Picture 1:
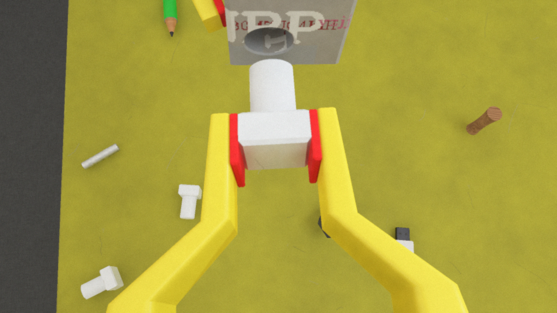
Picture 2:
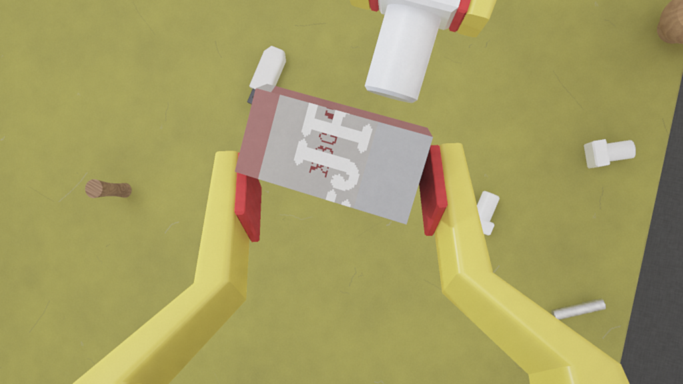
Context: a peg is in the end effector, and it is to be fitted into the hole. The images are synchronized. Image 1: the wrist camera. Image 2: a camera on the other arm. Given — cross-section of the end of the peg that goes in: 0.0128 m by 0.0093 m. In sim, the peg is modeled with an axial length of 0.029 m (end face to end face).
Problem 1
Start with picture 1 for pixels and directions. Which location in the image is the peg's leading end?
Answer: (270, 67)
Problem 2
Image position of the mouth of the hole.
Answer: (269, 42)
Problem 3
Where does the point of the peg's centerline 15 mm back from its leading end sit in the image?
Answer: (273, 111)
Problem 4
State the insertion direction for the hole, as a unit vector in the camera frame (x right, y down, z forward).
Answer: [-0.05, -0.91, 0.41]
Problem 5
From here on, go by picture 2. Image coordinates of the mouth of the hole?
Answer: (382, 120)
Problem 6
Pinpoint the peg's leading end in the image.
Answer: (389, 96)
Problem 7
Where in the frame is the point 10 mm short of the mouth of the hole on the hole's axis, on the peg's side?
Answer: (395, 77)
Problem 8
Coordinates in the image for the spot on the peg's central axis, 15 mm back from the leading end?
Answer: (408, 33)
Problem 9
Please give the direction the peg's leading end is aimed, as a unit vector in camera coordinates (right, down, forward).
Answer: [-0.27, 0.95, 0.12]
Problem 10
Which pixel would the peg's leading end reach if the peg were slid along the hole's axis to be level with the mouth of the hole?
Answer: (382, 121)
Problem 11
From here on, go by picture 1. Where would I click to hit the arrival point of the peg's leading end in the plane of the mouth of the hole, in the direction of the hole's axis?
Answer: (269, 50)
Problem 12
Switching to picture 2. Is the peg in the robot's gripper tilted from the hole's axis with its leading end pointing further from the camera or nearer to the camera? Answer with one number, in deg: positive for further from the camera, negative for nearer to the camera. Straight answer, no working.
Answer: 0.0
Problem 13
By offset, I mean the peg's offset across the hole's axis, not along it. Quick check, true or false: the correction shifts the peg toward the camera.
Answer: True
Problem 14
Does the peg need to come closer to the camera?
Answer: Yes.
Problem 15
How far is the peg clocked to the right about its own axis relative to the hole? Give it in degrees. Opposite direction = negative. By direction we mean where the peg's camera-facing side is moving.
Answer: 3.9
